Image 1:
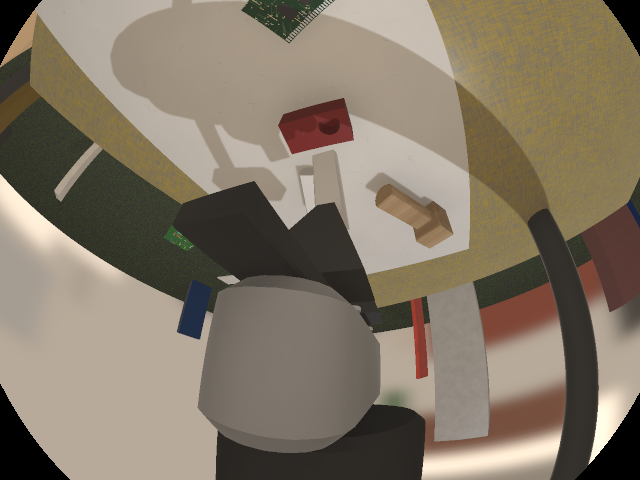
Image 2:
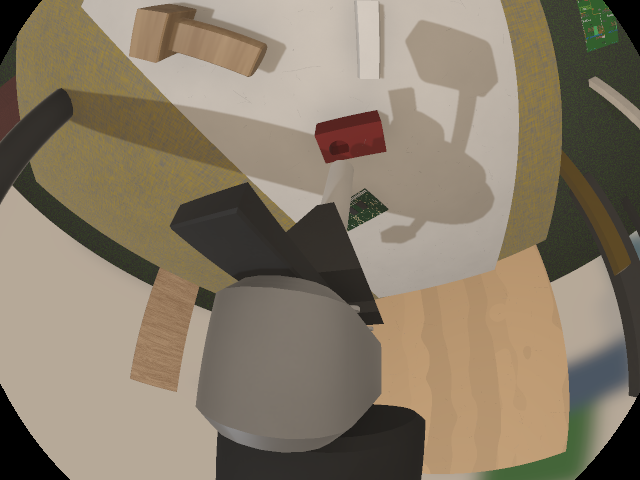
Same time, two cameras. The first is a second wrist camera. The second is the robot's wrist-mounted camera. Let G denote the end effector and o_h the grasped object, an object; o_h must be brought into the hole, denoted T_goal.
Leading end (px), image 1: [325, 157]
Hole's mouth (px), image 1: [329, 125]
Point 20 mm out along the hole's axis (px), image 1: [328, 139]
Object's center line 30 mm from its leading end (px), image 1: [328, 193]
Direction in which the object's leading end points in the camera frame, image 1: [-0.06, -0.83, 0.55]
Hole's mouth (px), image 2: [339, 149]
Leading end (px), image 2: [341, 169]
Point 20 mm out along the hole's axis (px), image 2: [339, 164]
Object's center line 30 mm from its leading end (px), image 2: [336, 200]
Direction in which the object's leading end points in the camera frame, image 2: [0.17, -0.74, 0.65]
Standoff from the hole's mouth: 33.0 mm
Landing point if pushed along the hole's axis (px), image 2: [341, 143]
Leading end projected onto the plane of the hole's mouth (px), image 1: [326, 132]

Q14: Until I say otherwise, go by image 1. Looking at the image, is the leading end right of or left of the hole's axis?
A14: Left

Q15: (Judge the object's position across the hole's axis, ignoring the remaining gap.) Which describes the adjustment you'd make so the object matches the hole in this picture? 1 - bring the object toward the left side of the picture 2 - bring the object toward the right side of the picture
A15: 2

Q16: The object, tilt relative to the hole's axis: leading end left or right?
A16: Left

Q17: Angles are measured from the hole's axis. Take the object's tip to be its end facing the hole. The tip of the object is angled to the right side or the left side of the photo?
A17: It is angled to the left side.

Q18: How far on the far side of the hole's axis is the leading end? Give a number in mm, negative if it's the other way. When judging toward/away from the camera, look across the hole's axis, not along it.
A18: 5.6

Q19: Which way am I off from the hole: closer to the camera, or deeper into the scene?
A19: Deeper into the scene.

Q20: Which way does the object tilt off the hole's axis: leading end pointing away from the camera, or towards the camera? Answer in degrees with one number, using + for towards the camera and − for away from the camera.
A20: 3
